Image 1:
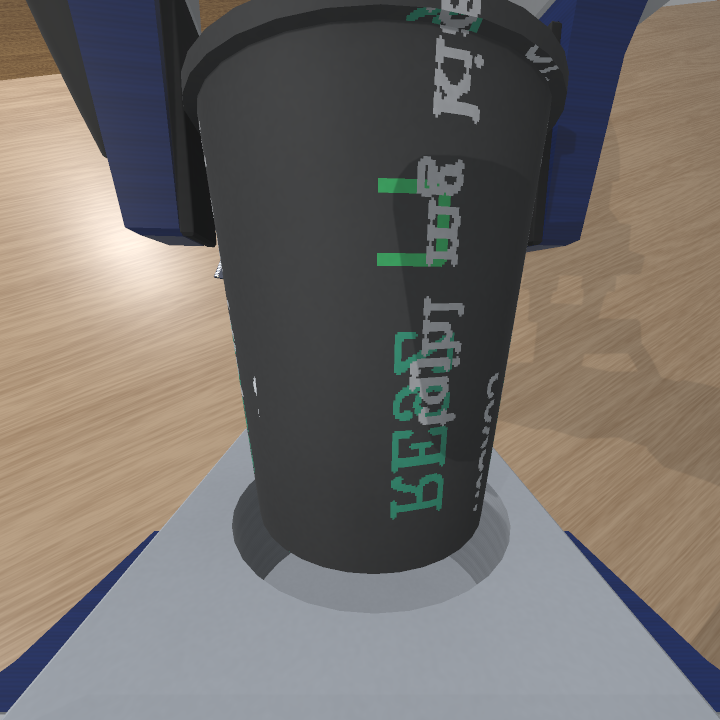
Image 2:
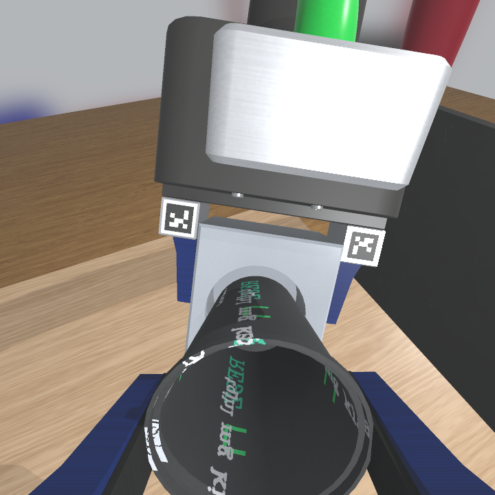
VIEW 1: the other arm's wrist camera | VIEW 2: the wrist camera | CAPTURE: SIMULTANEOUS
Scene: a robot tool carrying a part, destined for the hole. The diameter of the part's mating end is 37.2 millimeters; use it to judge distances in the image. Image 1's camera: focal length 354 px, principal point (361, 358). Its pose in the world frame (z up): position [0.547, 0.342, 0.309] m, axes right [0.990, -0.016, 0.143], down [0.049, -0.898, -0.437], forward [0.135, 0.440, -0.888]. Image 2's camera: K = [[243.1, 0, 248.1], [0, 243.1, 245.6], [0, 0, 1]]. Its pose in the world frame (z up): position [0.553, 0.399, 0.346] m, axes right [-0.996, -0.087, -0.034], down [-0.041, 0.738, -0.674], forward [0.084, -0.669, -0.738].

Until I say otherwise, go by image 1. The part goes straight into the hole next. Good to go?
Yes. It's lined up and straight, so guide it straight in.

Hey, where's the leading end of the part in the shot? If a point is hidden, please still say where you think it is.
(369, 490)

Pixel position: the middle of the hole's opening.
(369, 497)

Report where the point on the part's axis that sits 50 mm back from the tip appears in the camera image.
(371, 185)

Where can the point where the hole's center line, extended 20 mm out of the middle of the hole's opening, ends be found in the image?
(370, 387)

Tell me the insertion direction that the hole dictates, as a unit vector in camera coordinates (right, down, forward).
[0.00, 0.98, 0.19]

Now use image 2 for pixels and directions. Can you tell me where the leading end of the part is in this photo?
(255, 315)

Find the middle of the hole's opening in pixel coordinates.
(255, 314)

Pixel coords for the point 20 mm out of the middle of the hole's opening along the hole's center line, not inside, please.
(255, 339)

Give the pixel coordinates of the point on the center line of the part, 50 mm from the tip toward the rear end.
(257, 410)

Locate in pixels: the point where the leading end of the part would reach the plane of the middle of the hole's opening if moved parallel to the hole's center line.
(255, 314)

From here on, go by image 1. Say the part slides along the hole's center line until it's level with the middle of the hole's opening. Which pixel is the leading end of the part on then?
(369, 497)

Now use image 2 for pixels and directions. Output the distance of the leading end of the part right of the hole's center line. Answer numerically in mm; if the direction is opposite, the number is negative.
0.0
